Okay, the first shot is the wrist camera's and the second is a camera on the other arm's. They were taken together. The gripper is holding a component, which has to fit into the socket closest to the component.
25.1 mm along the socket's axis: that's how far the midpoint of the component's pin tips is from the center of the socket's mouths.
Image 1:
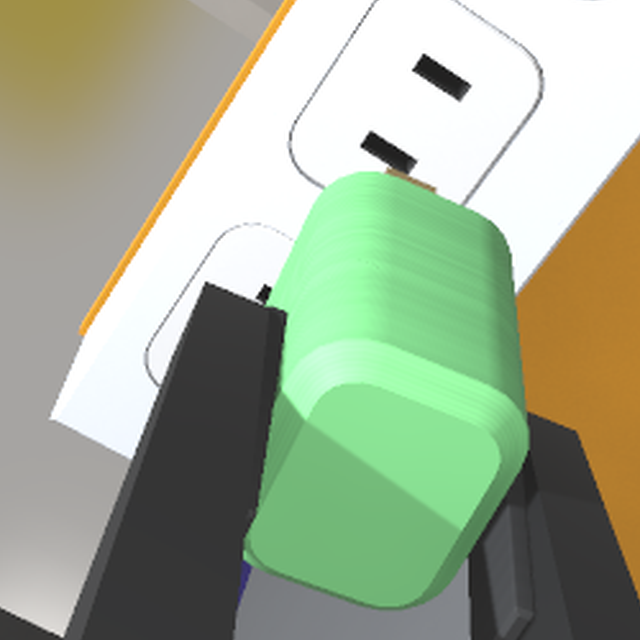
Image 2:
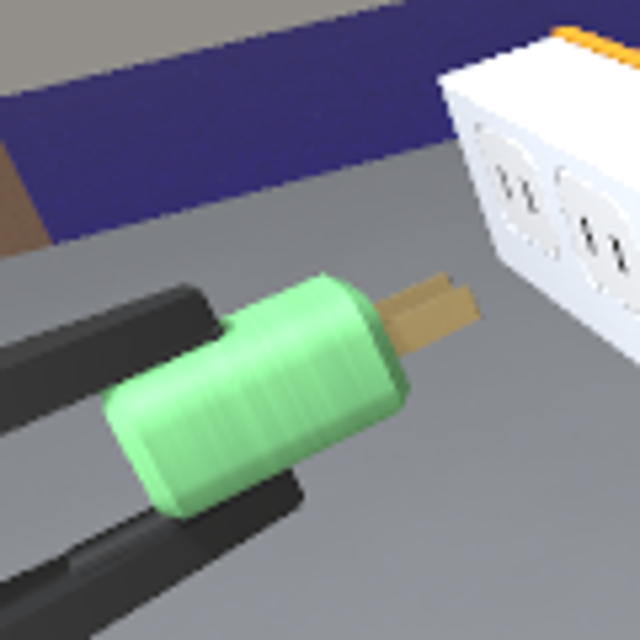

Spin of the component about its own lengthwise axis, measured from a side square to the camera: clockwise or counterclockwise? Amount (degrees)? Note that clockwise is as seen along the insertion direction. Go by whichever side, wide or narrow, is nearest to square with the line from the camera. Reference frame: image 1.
clockwise, 22 degrees

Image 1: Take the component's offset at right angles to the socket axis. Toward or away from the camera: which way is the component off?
Away from the camera

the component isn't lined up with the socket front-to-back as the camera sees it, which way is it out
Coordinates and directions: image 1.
back, away from the camera

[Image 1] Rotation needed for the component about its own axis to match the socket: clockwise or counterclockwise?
clockwise

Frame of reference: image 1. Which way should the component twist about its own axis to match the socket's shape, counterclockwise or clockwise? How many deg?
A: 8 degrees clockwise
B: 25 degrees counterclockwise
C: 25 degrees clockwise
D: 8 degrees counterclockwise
A

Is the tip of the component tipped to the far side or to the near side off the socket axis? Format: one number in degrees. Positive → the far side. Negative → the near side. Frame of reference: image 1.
-1

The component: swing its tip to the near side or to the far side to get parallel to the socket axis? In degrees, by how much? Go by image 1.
far side, 1 degree

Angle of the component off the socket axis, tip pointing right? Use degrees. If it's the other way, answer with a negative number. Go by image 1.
-1

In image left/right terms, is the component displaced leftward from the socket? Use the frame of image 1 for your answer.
Yes
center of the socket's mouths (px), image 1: [415, 116]
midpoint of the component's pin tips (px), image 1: [387, 225]
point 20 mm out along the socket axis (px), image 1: [410, 175]
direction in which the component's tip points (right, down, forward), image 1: [-0.03, -0.55, 0.83]
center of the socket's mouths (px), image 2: [603, 244]
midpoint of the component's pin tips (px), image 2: [463, 294]
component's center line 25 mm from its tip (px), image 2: [323, 359]
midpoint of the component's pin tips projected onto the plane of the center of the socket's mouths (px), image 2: [591, 237]
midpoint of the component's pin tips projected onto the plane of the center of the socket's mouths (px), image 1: [394, 146]
